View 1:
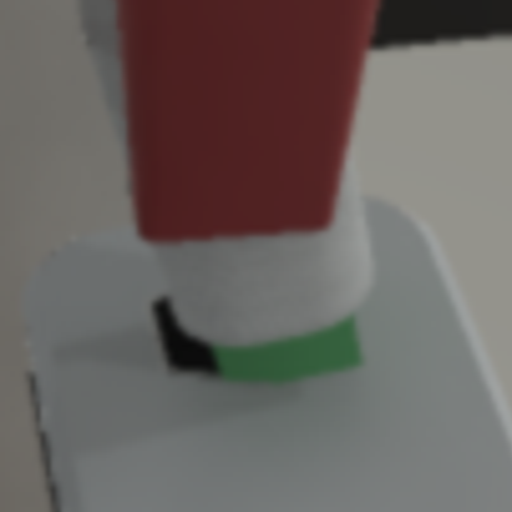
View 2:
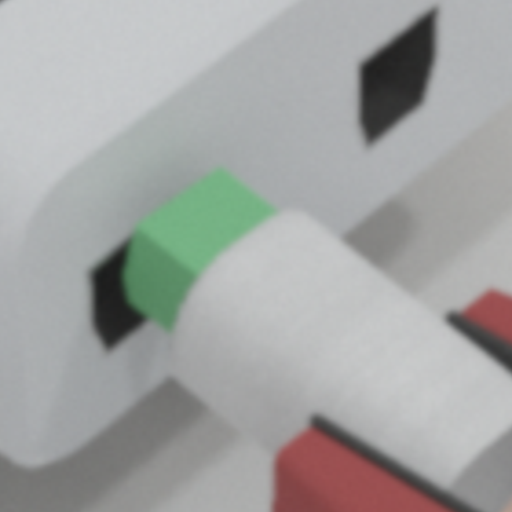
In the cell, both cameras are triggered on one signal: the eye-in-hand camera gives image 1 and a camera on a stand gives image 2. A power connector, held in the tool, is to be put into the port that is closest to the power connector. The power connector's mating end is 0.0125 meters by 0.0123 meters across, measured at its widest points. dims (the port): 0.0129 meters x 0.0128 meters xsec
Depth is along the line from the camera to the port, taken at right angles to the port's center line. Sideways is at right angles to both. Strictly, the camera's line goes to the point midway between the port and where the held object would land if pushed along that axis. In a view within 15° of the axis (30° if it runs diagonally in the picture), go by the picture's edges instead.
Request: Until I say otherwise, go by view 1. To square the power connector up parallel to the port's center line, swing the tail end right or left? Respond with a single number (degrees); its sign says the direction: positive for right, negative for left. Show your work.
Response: Tip at (284, 333)
10 mm back along its center line: (266, 259)
If it were straight, that would be at (285, 255)
The difference has a component of 18.8 px left
At about 11.59 px/mm, that's 18.8 / 11.59 = 1.6 mm
Its tail end leans asin(1.6 / 10) = 9° that way, so its tip points right
Final answer: +9

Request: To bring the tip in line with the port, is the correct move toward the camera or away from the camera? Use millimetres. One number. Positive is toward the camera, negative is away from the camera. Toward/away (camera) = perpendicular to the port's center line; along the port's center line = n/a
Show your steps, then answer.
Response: View 1: tip at (284, 333), port at (227, 324)
View 2: tip at (167, 237), port at (136, 283)
Let g be the gap along the axis, d the offset away from view 1's camera, and s the offset to the right in view 1
s ≈ 5.2 mm
In view 1 it looks -1.0 mm out along the axis: 0.69 g + 0.72 d - 0.02 s = -1.0
In view 2 it looks 0.1 mm out along the axis: 0.87 g - 0.36 d - 0.33 s = 0.1
Solving: g = 1.1 mm, d = -2.3 mm
Final answer: -2.3

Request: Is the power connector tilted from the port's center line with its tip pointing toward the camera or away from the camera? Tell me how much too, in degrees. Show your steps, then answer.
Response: Tip at (284, 333)
10 mm back along its center line: (266, 259)
If it were straight, that would be at (285, 255)
The difference has a component of 1.9 px toward the camera
At about 7.78 px/mm, that's 1.9 / 7.78 = 0.2 mm
Its tail end leans asin(0.2 / 10) = 1° that way, so its tip points away from the camera
Final answer: 1 degree away

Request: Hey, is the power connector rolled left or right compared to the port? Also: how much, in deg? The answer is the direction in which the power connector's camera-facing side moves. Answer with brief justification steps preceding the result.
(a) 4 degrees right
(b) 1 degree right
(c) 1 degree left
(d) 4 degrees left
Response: Across its tip, its midline runs from (217, 347) to (351, 319)
Matched to the port, that would run from (218, 351) to (350, 315)
So it's rolled about 4° left
Final answer: d

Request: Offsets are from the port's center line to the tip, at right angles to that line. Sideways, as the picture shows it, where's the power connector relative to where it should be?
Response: Too far right

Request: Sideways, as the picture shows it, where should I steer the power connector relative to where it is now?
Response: Further left
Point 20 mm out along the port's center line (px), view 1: (222, 163)
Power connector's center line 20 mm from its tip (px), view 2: (318, 358)
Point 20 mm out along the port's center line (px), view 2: (289, 381)
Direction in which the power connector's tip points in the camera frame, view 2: [-0.74, -0.56, 0.38]
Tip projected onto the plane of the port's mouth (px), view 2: (158, 231)
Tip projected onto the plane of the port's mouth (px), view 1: (284, 341)

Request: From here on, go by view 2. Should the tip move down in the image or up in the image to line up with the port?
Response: Down

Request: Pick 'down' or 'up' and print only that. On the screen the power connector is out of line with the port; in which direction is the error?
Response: up
